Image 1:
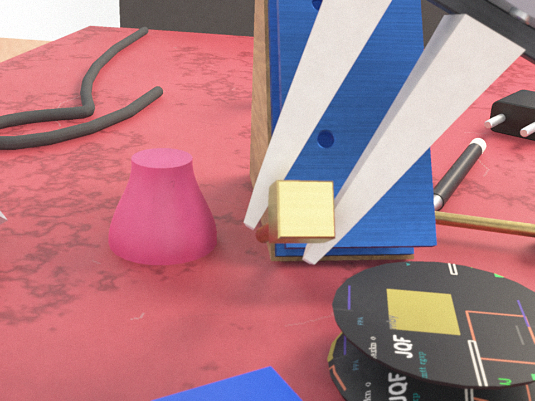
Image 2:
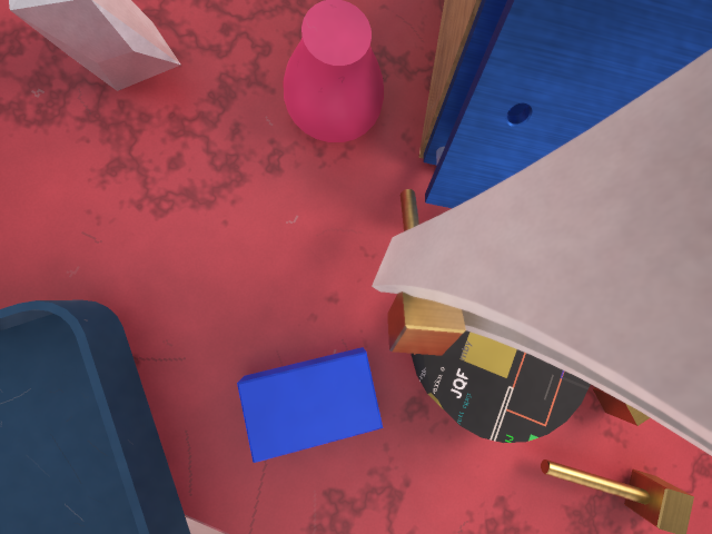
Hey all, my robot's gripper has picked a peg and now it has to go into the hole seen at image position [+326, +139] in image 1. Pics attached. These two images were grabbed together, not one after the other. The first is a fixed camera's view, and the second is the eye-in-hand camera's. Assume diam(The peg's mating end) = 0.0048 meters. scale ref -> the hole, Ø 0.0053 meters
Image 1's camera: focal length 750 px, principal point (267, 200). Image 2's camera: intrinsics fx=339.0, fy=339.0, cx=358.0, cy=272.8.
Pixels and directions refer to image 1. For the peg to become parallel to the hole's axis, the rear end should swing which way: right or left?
Left
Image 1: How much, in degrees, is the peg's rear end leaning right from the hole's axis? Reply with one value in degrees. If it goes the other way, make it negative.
5
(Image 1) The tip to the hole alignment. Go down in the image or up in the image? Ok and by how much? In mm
30.7 mm up
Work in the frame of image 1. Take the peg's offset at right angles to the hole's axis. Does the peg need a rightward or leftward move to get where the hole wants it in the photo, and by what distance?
Rightward, 19.8 mm
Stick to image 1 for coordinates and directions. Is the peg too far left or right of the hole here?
left
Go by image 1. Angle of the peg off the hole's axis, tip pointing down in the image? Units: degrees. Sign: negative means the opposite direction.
-1
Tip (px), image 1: (263, 235)
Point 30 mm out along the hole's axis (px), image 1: (347, 110)
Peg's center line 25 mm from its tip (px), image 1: (281, 224)
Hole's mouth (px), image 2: (518, 115)
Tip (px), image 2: (407, 194)
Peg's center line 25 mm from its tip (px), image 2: (415, 255)
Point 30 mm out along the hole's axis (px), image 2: (548, 188)
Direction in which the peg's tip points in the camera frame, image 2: [0.00, -0.81, 0.59]
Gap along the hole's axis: 1.9 mm
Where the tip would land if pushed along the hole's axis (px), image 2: (407, 190)
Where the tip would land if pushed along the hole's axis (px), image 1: (262, 236)
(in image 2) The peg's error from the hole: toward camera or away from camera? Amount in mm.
Away from camera, 15.7 mm.
